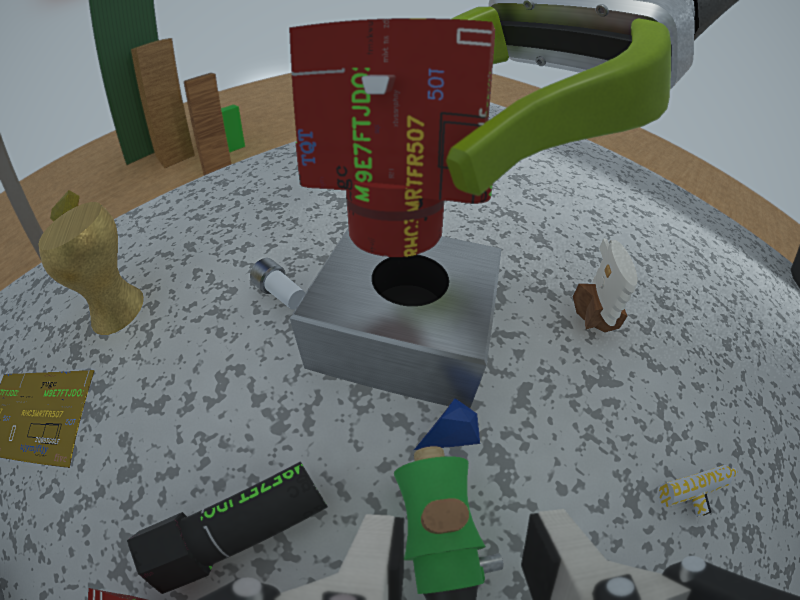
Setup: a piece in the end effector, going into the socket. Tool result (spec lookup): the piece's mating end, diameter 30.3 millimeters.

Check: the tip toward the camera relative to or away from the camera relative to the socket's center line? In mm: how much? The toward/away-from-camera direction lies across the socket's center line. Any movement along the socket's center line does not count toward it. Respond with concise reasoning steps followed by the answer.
Tip at [395, 234], socket at [410, 278]
Gap along the axis ≈ 29.0 mm
Pushed straight in, it lands at [393, 296]
Its miss has a component of 19.6 px toward the camera
Scale that way ≈ 1.78 px/mm
Offset = 19.6 / 1.78 = 11.0 mm
Final answer: 11.0 mm toward
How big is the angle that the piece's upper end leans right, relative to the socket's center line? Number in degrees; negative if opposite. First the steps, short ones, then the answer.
Tip at [395, 234]
50 mm back along its center line: [396, 77]
If it were straight, that would be at [401, 80]
The difference has a component of 6.4 px left
At about 3.77 px/mm, that's 6.4 / 3.77 = 1.7 mm
Its upper end leans asin(1.7 / 50) = 2° that way, so its tip points right
Final answer: -2
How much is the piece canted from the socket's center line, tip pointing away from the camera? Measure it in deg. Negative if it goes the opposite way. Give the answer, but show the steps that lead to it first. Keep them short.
Tip at [395, 234]
50 mm back along its center line: [396, 77]
If it were straight, that would be at [401, 80]
The difference has a component of 5.0 px away from the camera
At about 0.75 px/mm, that's 5.0 / 0.75 = 6.7 mm
Its upper end leans asin(6.7 / 50) = 8° that way, so its tip points toward the camera
Final answer: -8
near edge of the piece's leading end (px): [393, 257]
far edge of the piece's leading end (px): [397, 215]
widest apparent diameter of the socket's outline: 78 px
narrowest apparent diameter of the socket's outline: 52 px
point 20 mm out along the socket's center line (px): [413, 237]
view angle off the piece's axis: 62 degrees
